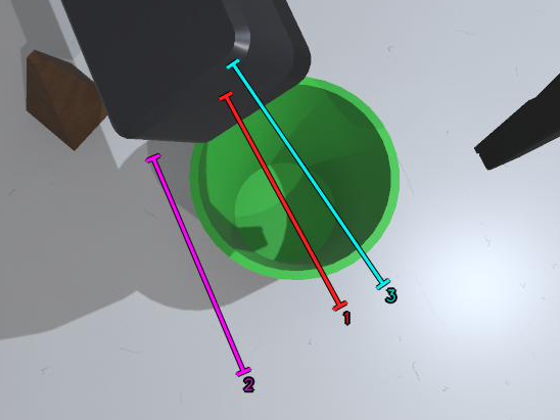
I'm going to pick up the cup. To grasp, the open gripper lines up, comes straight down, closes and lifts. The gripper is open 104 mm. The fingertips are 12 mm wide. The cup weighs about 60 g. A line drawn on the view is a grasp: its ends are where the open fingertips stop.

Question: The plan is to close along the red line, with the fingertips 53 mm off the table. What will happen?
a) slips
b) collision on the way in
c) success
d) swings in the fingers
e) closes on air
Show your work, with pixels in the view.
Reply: Open fingertips: [225, 96] and [340, 305]
Way in: clear.
The fingers overlap it by 23 mm from their tips.
Width at the pads: 82 mm
Once gripped, the pads press on it head-on.
Weight: about 60 g
Center of mass: [288, 197], 6 mm horizontally from the middle of where it's gripped
The pads can hold that.
Answer: c
